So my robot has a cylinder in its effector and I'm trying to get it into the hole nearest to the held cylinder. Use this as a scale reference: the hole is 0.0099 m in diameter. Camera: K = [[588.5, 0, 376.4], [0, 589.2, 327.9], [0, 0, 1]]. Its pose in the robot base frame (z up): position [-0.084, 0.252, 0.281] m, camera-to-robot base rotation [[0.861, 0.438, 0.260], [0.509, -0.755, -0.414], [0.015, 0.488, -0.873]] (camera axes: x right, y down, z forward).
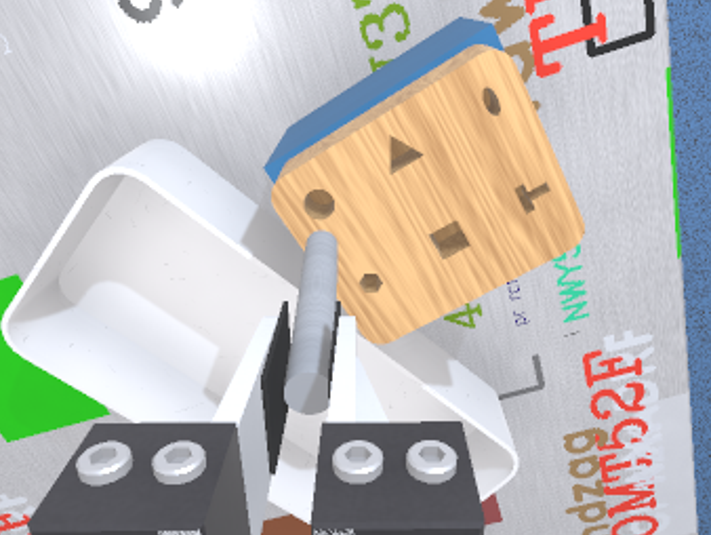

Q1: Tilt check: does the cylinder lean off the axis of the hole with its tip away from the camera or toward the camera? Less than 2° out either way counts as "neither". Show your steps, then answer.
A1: If it were straight, the cylinder would be seen about 22° from end-on
It's seen about 21° from end-on
Its tail end leans 22 - 21 = 1° toward the camera, so its tip points away from the camera
So: neither

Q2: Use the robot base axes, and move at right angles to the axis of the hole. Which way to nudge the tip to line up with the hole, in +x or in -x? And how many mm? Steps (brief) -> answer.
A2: Move right ≈ -3.2 mm, along [0.96, 0.29, 0.00]
Move away from the camera ≈ -5.0 mm, along [0.29, -0.96, 0.00]
x: -3.2 × 0.96 + -5.0 × 0.29 = -4.5 mm
So: -x, 4.5 mm

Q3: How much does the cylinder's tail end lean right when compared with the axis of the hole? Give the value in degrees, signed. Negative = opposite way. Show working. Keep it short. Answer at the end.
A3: Tip at (321, 245)
50 mm back along its center line: (314, 327)
If it were straight, that would be at (306, 330)
The difference has a component of 7.8 px right
At about 4.66 px/mm, that's 7.8 / 4.66 = 1.7 mm
Its tail end leans asin(1.7 / 50) = 2° that way, so its tip points left
So: +2

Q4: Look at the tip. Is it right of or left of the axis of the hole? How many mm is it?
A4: right, 3.2 mm

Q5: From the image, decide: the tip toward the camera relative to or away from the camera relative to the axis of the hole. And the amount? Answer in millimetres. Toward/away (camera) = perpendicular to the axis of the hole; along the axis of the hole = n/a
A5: away, 5.0 mm

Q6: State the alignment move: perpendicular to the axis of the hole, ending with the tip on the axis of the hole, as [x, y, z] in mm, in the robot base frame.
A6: [-4.6, 3.9, 0.0]

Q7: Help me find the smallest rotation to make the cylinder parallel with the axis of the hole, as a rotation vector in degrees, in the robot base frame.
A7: [2, -2, 0]

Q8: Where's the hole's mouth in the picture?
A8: (319, 204)

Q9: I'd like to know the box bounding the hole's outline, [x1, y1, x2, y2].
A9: [303, 189, 334, 219]

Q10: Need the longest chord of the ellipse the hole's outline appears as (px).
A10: 32 px

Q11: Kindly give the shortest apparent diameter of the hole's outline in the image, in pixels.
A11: 30 px

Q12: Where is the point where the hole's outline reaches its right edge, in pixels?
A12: (334, 208)

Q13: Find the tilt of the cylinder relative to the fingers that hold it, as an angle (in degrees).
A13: 2°

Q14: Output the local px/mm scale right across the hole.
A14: 3.2

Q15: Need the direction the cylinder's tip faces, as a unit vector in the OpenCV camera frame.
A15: [-0.05, -0.48, 0.88]

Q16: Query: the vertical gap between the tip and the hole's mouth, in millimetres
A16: 20.8 mm

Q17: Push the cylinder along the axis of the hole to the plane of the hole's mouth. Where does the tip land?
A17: (326, 221)

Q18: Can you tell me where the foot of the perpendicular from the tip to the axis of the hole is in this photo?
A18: (314, 226)

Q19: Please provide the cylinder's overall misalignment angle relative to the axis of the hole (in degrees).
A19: 2°
